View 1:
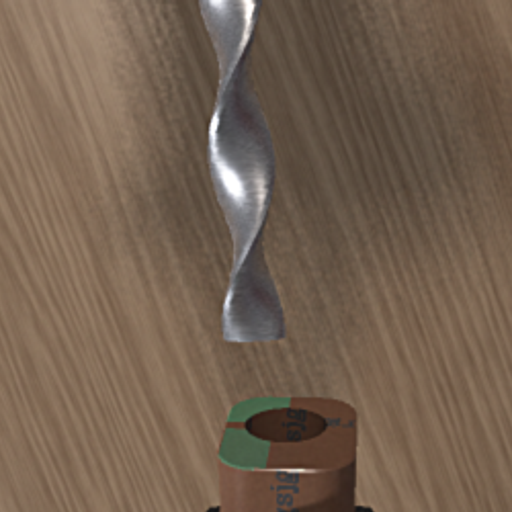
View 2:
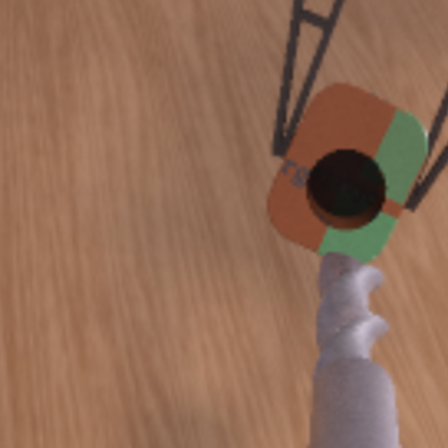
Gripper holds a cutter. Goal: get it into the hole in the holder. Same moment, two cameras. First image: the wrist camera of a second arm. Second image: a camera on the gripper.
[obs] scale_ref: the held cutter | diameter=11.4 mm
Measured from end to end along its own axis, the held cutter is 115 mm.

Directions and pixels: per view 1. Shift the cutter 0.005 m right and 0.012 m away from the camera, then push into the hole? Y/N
No. That move goes the wrong way. Swing the cutter's rear end 3° right and 8° toward the camera, pivoting on its leading end. Move the cutter 0.005 m right and 0.012 m toward the camera. Then slide it straight in.
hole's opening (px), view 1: (286, 424)
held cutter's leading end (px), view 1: (254, 338)
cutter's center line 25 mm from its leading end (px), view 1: (244, 193)
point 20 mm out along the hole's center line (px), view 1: (284, 314)
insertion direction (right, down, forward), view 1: [0.01, 0.87, 0.49]
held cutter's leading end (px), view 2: (350, 272)
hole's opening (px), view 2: (346, 190)
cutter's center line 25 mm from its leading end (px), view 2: (351, 313)
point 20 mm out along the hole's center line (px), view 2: (347, 198)
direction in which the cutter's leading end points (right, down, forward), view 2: [-0.02, -0.37, 0.93]
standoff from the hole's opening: 0.012 m
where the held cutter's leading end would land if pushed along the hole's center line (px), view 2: (350, 264)
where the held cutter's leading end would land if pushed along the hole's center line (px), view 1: (256, 397)
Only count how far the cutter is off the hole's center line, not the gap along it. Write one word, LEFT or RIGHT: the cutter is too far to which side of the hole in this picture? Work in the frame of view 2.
RIGHT
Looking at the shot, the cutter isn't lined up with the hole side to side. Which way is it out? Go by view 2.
Right
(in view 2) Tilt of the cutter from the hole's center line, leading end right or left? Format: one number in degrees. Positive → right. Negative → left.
0
